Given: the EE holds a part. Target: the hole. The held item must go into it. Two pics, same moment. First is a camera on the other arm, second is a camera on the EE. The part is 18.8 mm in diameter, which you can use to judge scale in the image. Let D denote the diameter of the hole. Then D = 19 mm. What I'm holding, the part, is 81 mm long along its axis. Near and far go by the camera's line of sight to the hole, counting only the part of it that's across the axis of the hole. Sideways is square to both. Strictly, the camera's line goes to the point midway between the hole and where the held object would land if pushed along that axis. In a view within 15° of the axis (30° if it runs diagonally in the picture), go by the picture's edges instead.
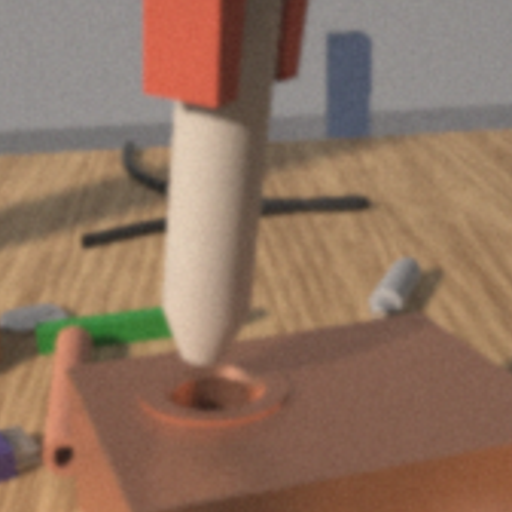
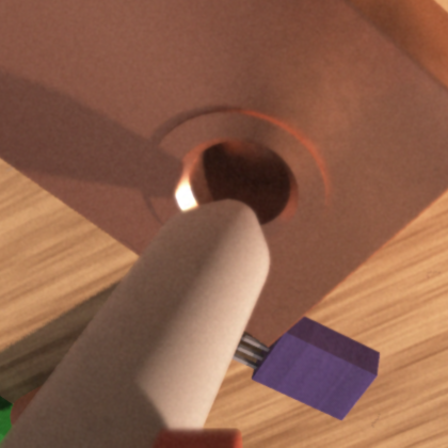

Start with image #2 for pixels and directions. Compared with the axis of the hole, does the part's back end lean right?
No

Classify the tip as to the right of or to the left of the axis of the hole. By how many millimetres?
1.5 mm right

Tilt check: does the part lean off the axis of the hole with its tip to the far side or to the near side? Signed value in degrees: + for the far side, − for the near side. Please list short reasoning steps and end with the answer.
If it were straight, the part would be seen about 38° from end-on
It's seen about 32° from end-on
Its back end leans 38 - 32 = 6° to the near side, so its tip points to the far side
Answer: +6

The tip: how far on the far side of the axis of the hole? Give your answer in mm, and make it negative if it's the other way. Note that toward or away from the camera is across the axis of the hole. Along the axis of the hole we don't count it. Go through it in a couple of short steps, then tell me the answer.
Image #2: tip at [230, 224], hole at [237, 191]
Image #1: tip at [202, 354], hole at [213, 387]
Let g be the gap along the axis, d the offset away from image #2's camera, and s the offset to the right in image #2
s ≈ 1.5 mm
In image #2 it looks 5.7 mm out along the axis: 0.59 g + 0.81 d - 0.01 s = 5.7
In image #1 it looks 7.1 mm out along the axis: 0.91 g + 0.35 d - 0.24 s = 7.1
Solving: g = 7.6 mm, d = 1.5 mm
Answer: +1.5
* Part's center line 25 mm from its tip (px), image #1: [211, 246]
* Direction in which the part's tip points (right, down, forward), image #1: [-0.05, 0.91, 0.41]
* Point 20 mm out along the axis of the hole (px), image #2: [204, 260]
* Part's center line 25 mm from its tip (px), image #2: [183, 306]
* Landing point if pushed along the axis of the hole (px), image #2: [241, 200]
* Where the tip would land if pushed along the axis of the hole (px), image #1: [204, 387]
